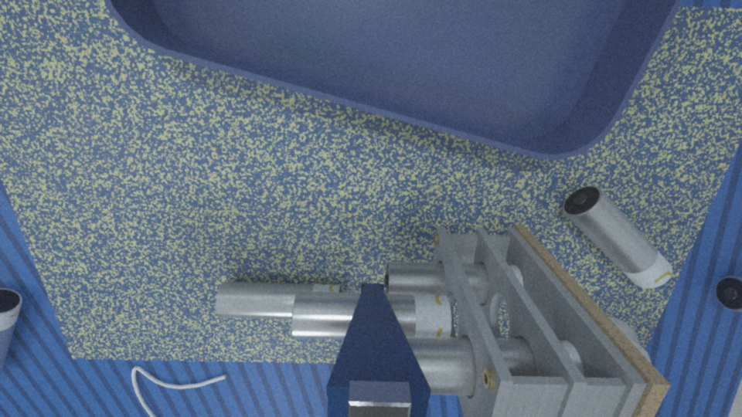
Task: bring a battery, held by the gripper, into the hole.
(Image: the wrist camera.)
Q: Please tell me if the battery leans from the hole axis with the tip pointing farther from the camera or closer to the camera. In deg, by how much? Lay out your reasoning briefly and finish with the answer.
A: If it were straight, the battery would be seen about 77° from end-on
It's seen about 77° from end-on
Its tail end leans 77 - 77 = 0°
=> 0°
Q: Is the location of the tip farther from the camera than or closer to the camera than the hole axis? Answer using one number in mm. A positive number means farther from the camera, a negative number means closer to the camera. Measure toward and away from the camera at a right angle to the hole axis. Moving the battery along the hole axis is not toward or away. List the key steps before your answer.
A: Tip at (446, 318), hole at (451, 317)
Gap along the axis ≈ 2.7 mm
Pushed straight in, it lands at (452, 318)
Its miss has a component of 0.5 px closer to the camera
Scale that way ≈ 0.53 px/mm
Offset = 0.5 / 0.53 = 0.9 mm
=> -0.9
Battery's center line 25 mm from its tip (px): (392, 316)
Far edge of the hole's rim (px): (445, 317)
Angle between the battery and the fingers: 89°
